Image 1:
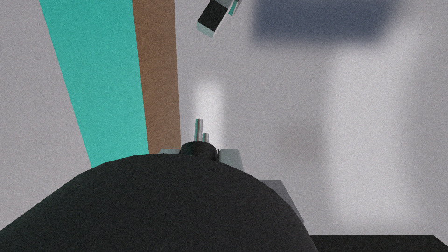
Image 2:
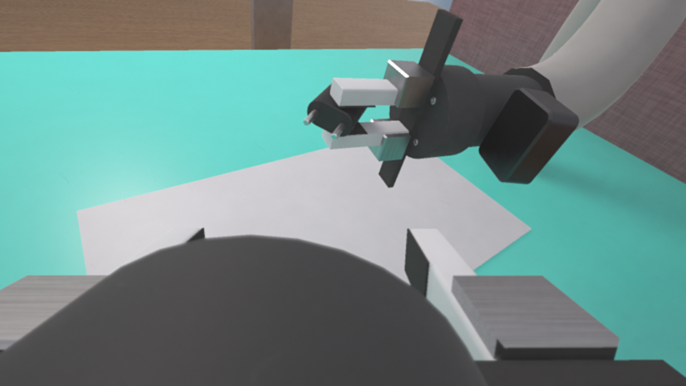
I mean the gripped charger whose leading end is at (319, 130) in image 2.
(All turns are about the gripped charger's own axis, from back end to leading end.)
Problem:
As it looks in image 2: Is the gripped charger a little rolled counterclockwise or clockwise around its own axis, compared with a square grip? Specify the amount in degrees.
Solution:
Clockwise, 7.7°

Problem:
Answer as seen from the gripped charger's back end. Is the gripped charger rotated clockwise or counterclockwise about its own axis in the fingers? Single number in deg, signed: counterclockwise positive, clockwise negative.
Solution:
7.7
